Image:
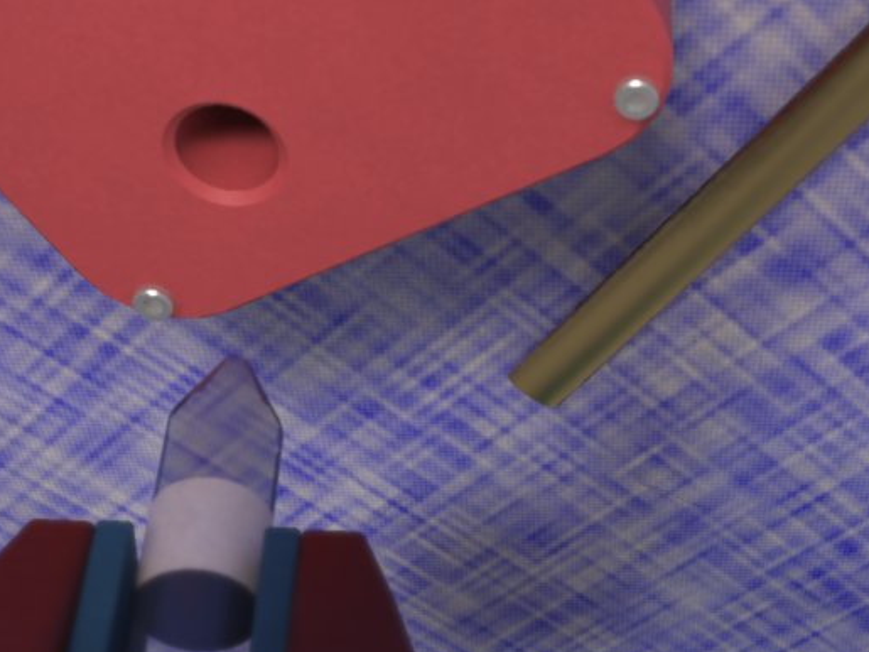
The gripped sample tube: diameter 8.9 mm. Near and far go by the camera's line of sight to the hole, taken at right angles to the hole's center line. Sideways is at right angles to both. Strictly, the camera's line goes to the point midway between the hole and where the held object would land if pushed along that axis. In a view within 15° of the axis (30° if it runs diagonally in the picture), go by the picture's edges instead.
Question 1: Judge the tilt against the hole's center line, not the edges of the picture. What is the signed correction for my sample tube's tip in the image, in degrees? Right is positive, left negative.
3°

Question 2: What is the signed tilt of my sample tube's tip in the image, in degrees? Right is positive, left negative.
-3°

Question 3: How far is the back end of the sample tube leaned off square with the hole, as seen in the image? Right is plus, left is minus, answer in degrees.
3°

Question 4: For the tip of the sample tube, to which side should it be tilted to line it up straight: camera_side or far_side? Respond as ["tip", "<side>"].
["tip", "camera_side"]

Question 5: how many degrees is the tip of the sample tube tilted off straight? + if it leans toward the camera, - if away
-4°

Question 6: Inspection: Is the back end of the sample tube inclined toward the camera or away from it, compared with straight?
The back end is inclined 4° toward the camera.

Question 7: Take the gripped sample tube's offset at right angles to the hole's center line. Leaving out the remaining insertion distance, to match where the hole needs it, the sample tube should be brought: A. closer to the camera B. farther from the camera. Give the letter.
B

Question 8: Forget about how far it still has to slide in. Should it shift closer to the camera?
No

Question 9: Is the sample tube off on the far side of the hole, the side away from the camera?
No

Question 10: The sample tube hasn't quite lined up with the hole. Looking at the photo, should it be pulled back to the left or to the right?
It should be pulled back to the left.
